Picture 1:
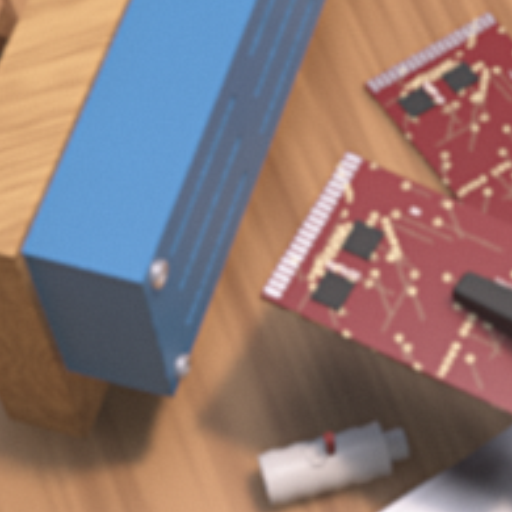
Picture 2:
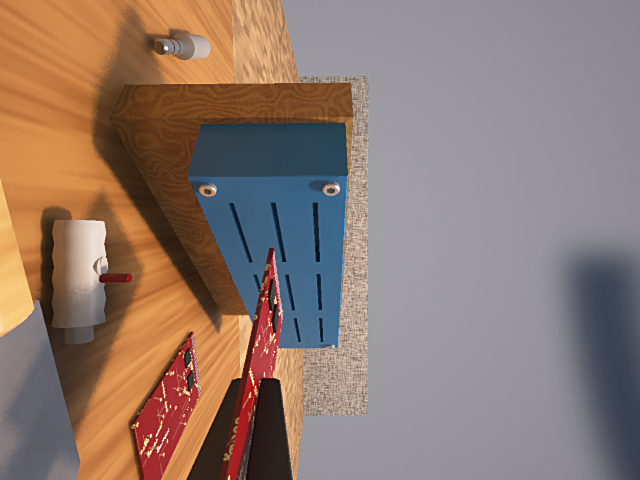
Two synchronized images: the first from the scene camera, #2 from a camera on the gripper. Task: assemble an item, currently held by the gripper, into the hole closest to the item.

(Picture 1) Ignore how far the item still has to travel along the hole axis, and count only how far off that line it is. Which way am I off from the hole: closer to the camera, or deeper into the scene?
Deeper into the scene.

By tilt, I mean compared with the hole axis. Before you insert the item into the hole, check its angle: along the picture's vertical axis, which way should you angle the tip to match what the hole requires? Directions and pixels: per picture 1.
Down

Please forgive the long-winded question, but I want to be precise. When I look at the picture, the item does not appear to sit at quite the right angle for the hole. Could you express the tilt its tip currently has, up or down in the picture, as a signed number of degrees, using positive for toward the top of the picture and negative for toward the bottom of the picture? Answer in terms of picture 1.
+10°

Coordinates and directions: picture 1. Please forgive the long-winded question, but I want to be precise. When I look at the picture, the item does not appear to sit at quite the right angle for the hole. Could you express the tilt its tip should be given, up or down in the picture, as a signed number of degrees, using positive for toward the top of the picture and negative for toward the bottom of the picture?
-10°

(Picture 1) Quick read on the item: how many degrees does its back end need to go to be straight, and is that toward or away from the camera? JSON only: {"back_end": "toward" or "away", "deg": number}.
{"back_end": "away", "deg": 2}

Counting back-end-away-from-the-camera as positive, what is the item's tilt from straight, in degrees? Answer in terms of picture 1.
-2 degrees

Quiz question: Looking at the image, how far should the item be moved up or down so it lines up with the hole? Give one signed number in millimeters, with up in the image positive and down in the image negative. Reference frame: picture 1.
-2.2 mm
